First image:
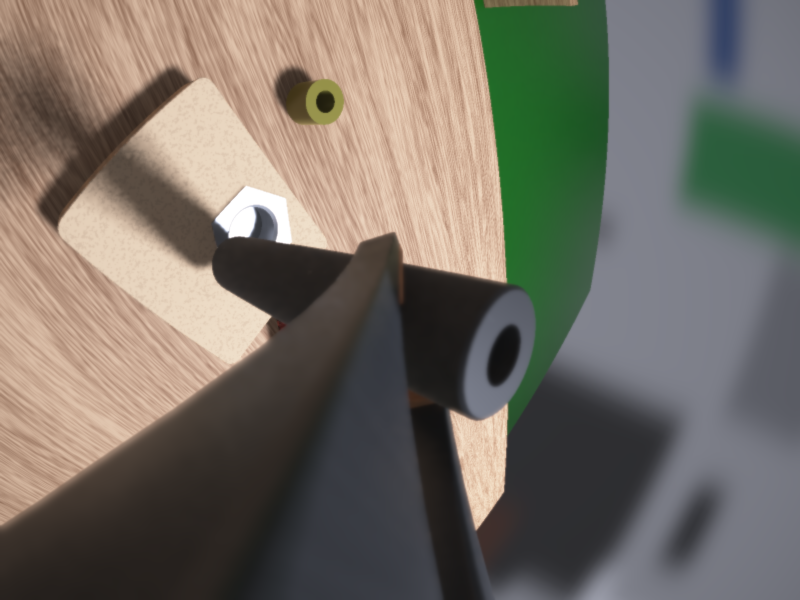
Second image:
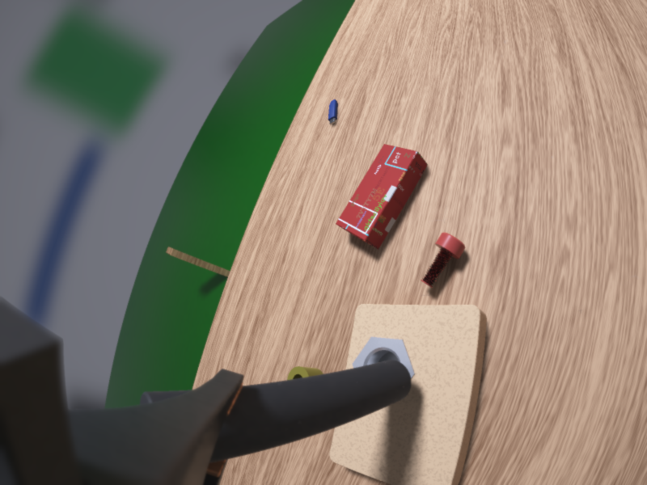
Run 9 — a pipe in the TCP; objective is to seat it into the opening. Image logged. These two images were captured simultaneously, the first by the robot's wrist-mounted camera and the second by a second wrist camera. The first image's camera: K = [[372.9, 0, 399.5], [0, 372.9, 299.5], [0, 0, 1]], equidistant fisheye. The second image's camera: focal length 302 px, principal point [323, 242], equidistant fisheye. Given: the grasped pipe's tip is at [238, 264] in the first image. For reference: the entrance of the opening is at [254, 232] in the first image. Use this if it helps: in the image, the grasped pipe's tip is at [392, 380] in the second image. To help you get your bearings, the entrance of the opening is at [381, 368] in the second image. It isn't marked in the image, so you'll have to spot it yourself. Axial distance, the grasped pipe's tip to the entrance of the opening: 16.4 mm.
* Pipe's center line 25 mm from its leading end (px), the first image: [260, 271]
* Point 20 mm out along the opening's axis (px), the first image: [275, 242]
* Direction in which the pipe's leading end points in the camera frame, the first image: [-0.69, -0.20, 0.70]
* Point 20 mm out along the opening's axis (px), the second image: [363, 367]
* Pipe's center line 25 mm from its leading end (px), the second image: [364, 390]
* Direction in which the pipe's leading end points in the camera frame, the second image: [0.70, 0.17, 0.69]
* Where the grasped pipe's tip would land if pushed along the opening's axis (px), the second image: [405, 380]
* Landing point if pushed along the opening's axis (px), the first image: [223, 254]
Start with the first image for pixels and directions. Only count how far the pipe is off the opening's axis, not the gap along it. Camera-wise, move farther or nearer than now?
Farther
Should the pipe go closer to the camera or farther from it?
Farther
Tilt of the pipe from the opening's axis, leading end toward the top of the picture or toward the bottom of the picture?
Down
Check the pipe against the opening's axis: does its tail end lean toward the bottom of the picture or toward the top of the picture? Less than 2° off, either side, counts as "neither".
Up
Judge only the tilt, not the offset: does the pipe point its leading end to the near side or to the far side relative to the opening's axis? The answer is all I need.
Far side
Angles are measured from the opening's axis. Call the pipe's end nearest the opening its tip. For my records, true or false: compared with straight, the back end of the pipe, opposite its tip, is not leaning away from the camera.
True
